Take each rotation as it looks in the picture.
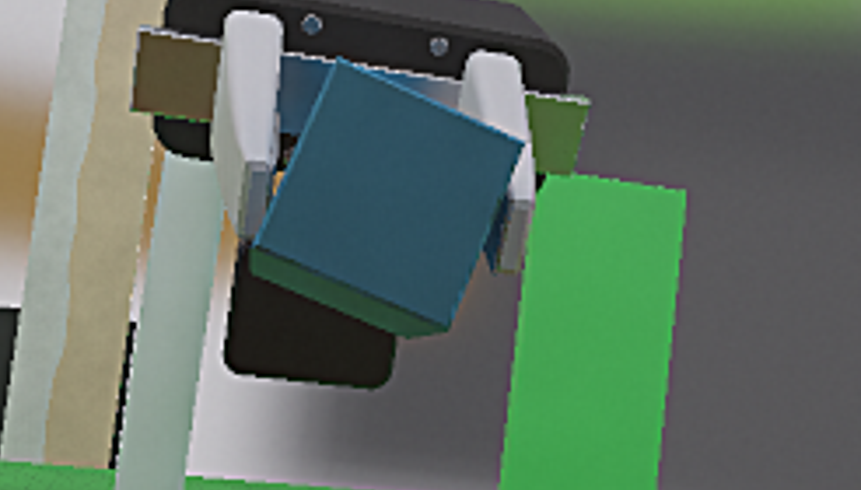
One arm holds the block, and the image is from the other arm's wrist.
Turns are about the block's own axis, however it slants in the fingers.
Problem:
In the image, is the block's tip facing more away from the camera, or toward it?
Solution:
Toward

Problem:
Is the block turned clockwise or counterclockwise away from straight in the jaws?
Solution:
Clockwise
